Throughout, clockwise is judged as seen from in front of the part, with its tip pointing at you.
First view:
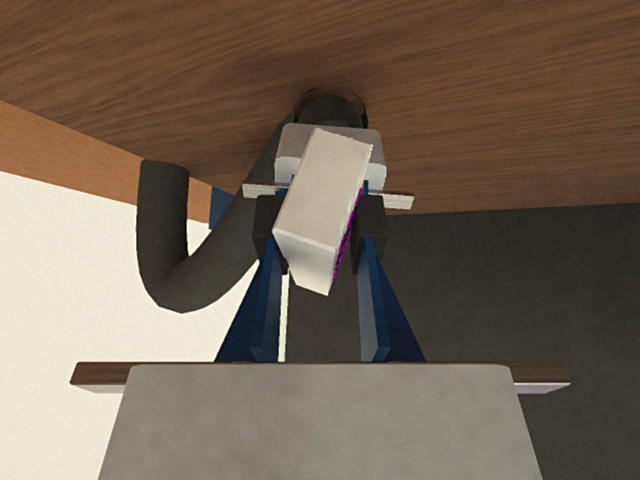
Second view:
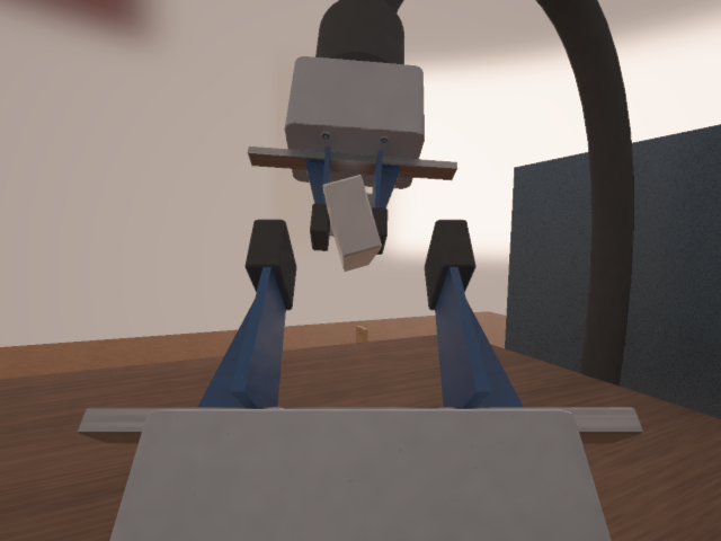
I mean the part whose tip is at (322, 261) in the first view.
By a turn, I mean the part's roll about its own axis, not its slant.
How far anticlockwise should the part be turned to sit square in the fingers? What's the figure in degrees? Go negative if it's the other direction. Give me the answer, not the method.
-20
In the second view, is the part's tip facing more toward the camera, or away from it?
toward
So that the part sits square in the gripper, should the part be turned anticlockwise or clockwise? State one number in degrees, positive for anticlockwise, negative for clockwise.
-20
